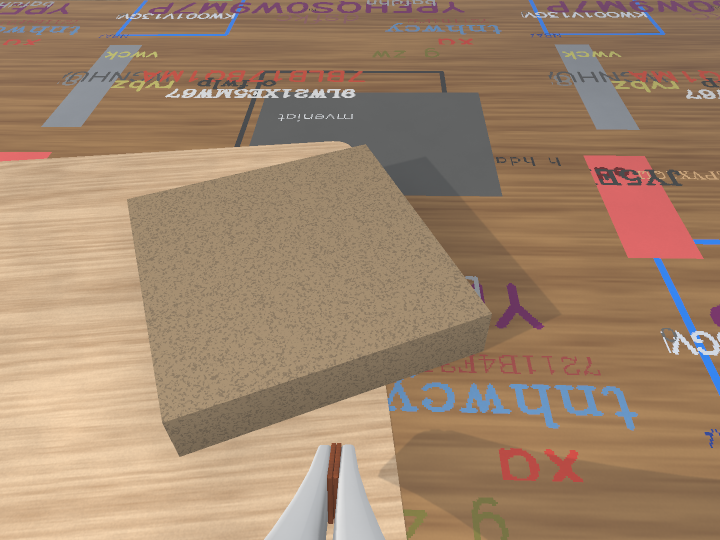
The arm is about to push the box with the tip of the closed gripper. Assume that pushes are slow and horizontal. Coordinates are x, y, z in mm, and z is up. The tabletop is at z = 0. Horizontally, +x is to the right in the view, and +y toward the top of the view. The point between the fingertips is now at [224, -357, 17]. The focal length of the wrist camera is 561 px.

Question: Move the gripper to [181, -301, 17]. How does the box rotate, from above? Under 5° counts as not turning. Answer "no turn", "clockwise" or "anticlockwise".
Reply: clockwise

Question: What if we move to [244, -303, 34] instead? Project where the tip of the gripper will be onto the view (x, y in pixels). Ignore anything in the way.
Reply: [394, 297]

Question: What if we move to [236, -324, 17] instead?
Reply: [373, 374]

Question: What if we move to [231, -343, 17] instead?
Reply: [361, 422]
